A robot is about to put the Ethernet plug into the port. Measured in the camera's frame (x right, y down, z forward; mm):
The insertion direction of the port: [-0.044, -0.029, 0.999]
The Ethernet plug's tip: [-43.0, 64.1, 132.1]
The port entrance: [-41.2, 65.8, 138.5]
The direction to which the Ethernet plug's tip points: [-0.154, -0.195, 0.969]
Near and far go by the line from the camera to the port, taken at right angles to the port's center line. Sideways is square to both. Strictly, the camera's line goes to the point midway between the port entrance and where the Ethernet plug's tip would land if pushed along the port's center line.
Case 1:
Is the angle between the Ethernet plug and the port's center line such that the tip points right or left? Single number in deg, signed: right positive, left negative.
-10
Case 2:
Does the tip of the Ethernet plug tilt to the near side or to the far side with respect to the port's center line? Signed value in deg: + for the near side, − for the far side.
6
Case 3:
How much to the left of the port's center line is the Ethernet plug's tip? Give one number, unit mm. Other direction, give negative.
3
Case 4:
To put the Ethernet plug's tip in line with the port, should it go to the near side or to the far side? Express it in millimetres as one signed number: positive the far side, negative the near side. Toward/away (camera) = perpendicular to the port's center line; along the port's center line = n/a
1
